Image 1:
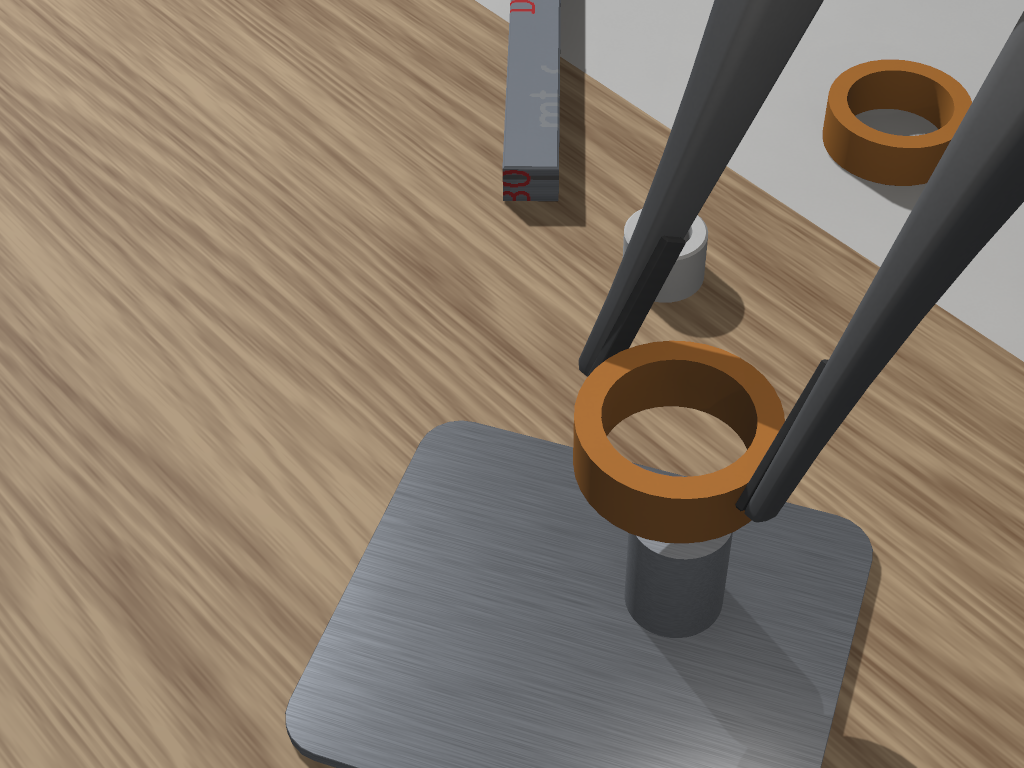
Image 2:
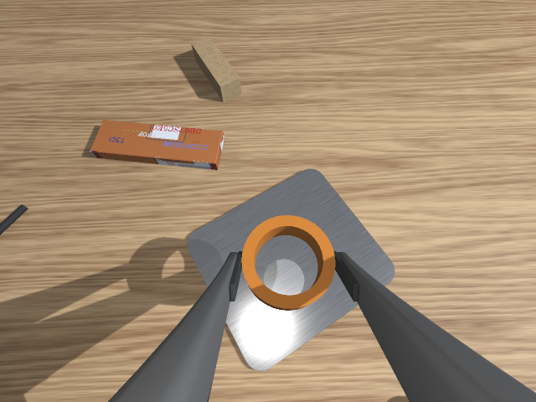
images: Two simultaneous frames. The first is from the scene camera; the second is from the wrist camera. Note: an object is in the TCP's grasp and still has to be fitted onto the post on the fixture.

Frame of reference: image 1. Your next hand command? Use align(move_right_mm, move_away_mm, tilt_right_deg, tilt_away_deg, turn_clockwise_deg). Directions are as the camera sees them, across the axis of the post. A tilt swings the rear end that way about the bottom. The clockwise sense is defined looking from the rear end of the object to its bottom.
align(2.5, 2.4, 0, 0, 0)
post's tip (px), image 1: (681,517)
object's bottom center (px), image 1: (674,462)
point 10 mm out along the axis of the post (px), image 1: (684,487)
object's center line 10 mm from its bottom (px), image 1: (677,429)
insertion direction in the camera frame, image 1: [0.01, 0.67, 0.74]
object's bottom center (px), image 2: (286,265)
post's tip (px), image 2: (283,279)
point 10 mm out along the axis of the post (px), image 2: (285,276)
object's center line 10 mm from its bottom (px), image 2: (287,260)
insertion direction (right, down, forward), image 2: [0.00, 0.41, 0.91]
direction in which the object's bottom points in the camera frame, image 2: [0.00, 0.41, 0.91]
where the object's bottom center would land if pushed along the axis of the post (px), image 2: (284,272)
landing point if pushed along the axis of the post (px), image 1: (669,524)

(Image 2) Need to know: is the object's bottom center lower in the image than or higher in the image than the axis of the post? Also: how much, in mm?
3.5 mm higher

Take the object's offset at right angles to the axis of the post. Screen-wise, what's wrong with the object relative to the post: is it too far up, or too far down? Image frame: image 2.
It's too far up on the screen.
